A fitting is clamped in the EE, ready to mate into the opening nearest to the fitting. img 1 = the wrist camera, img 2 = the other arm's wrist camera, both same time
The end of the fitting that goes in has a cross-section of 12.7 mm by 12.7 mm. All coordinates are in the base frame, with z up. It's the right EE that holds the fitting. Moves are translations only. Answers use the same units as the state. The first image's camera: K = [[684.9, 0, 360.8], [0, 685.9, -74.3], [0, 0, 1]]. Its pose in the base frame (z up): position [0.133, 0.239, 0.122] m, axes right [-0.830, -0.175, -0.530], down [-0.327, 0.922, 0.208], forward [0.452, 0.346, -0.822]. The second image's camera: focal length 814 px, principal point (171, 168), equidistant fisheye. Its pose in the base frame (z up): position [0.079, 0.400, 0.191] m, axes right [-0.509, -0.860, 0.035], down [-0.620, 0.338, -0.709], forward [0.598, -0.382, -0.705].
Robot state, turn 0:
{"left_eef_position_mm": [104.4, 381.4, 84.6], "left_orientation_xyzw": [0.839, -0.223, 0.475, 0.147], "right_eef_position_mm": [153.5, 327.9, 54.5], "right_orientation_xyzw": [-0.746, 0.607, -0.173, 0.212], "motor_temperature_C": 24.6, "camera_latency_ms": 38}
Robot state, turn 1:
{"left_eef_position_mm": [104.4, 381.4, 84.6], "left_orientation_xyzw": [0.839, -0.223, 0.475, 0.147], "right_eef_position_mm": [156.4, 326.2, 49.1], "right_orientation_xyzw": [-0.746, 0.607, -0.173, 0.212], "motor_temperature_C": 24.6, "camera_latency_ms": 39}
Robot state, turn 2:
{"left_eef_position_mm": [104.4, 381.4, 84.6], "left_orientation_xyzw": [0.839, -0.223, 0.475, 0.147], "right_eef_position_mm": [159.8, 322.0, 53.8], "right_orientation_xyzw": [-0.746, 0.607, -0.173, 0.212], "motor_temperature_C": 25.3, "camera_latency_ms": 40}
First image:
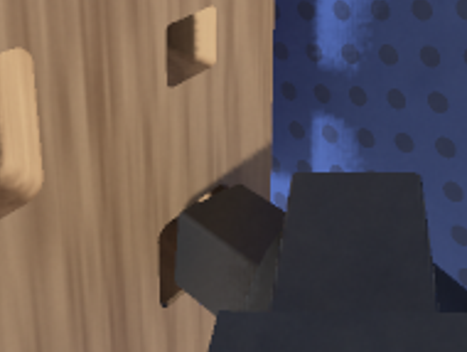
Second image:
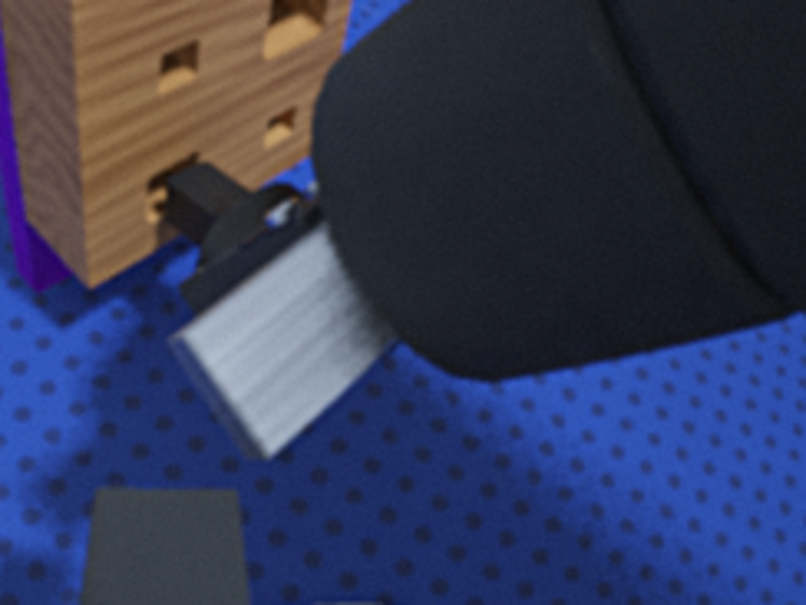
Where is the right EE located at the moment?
[159.8, 322.0, 53.8]
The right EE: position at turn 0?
[153.5, 327.9, 54.5]
